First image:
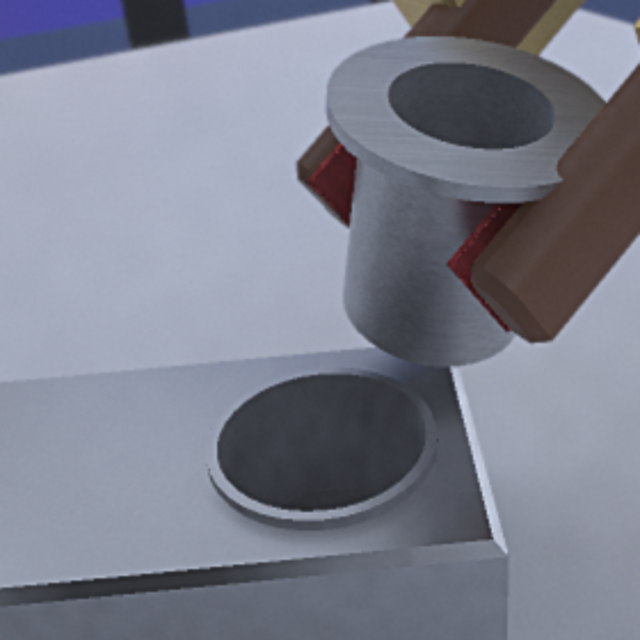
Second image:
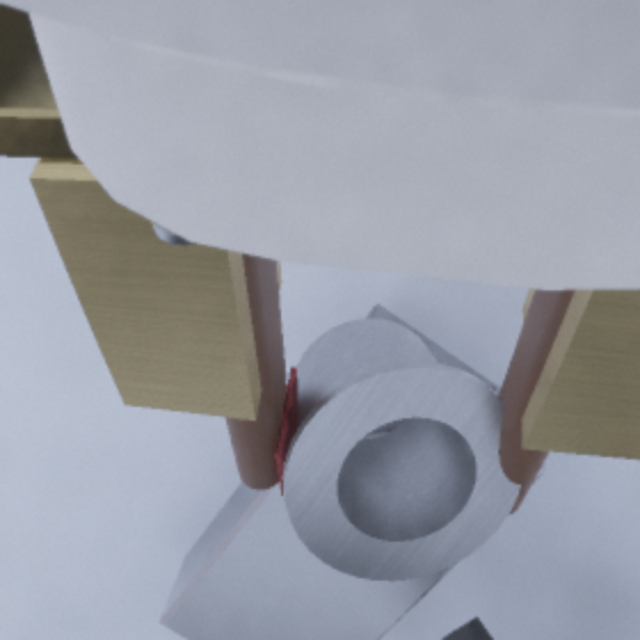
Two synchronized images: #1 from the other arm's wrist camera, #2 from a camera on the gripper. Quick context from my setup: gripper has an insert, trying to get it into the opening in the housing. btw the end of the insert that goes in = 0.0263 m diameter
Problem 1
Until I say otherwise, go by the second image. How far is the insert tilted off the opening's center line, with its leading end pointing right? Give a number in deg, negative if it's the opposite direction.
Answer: -14
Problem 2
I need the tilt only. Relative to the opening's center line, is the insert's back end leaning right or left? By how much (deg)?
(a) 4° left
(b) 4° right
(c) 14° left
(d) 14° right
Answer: d
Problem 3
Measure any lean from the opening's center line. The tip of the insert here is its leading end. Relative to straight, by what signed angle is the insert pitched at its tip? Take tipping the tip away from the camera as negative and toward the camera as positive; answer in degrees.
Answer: -2°
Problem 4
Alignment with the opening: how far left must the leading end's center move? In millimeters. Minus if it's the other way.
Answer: -8.9
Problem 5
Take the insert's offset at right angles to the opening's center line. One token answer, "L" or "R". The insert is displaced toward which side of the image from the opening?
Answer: L
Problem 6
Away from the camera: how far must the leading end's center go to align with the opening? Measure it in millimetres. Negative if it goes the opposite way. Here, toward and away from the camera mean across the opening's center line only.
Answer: 25.7
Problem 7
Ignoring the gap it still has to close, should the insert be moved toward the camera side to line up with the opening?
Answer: No
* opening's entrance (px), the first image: [321, 435]
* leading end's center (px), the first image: [431, 301]
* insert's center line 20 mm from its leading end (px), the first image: [454, 189]
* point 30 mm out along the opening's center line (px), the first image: [295, 228]
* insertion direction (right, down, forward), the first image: [0.07, 0.85, 0.52]
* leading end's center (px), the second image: [365, 388]
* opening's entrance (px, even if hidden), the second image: [403, 496]
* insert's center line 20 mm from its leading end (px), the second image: [389, 440]
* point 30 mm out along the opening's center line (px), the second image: [398, 592]
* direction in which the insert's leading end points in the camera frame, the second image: [-0.13, -0.39, 0.91]
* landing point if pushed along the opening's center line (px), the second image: [367, 374]
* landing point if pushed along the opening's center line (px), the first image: [433, 334]
